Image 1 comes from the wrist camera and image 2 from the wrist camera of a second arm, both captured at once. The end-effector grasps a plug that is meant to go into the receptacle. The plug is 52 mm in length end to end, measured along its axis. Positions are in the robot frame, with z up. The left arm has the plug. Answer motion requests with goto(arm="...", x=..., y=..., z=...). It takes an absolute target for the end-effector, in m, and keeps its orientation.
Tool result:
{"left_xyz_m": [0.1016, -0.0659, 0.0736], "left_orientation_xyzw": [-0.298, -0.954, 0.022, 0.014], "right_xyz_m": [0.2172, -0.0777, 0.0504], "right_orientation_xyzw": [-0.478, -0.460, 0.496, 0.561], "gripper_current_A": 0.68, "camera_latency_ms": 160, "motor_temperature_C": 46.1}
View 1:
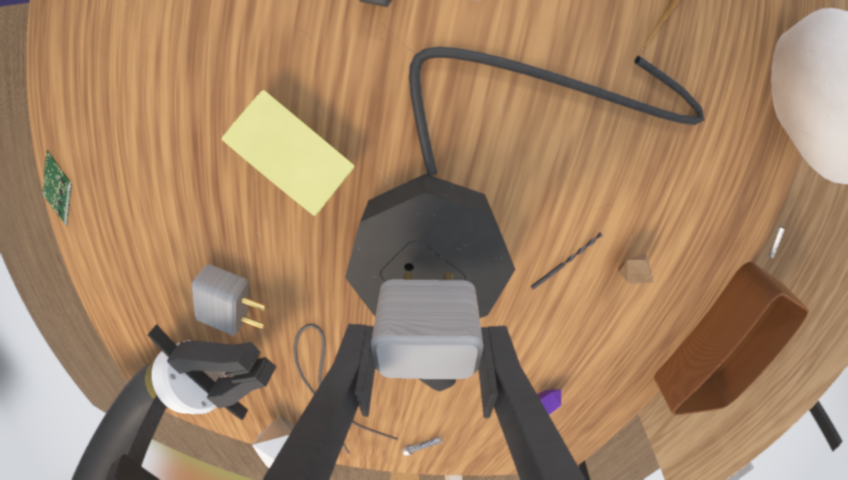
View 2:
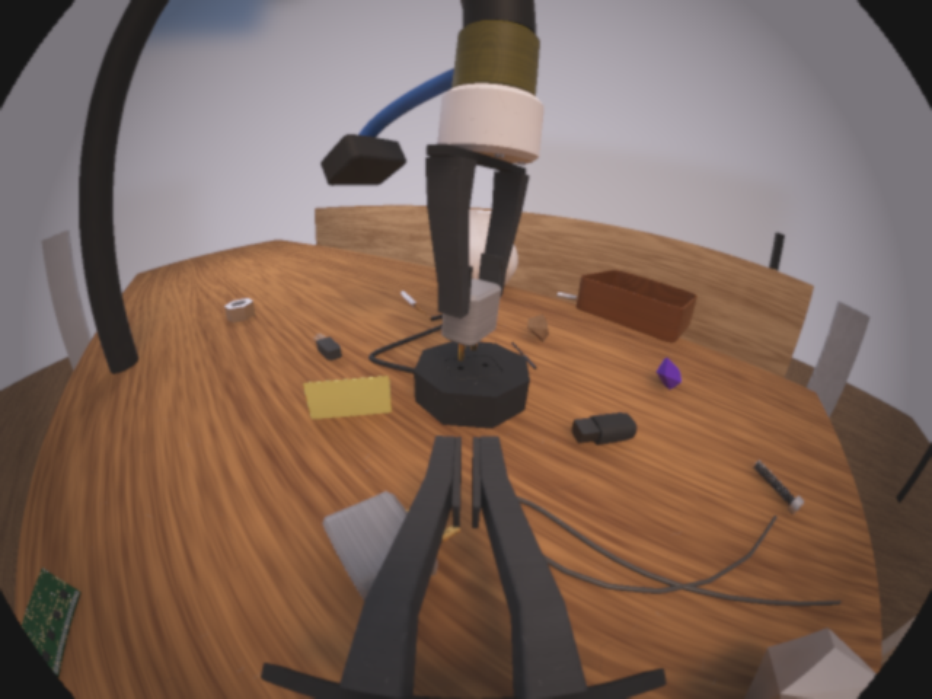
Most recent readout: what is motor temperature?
46.1 C
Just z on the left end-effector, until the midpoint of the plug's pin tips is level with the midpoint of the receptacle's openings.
goto(arm="left", x=0.1016, y=-0.0659, z=0.0671)
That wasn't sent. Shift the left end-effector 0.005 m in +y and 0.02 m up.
goto(arm="left", x=0.1016, y=-0.0609, z=0.0936)
